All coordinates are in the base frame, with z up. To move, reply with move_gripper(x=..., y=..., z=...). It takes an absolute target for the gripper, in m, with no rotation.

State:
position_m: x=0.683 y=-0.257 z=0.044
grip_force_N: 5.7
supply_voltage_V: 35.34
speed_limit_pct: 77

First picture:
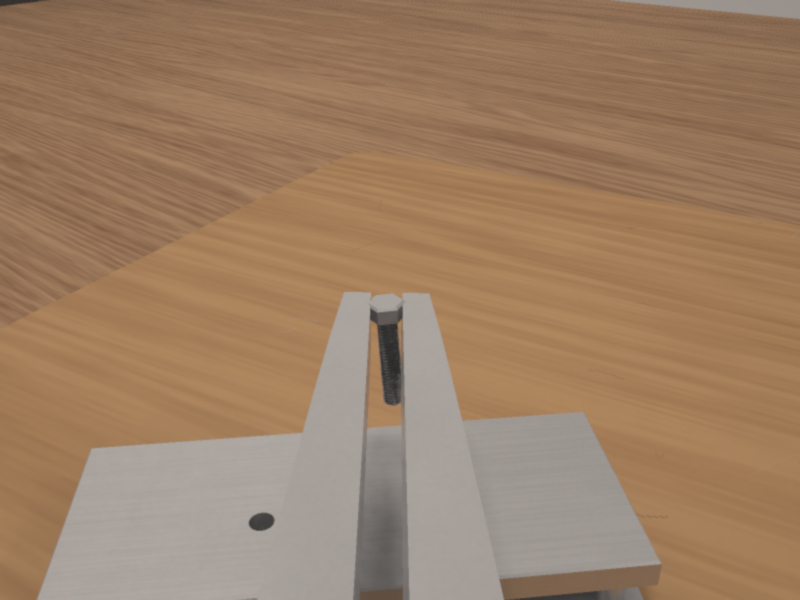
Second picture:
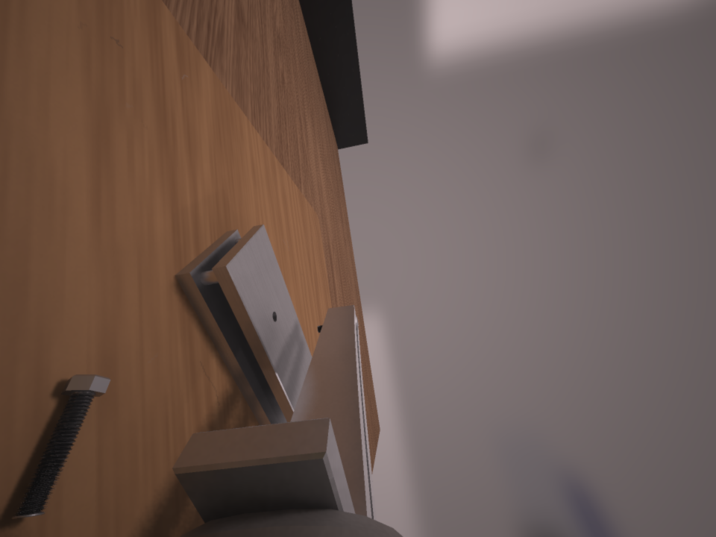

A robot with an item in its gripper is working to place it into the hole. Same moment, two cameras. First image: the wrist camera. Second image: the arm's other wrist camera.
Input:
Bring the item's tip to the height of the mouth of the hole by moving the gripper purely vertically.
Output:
move_gripper(x=0.683, y=-0.257, z=0.033)

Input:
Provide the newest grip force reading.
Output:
5.7 N
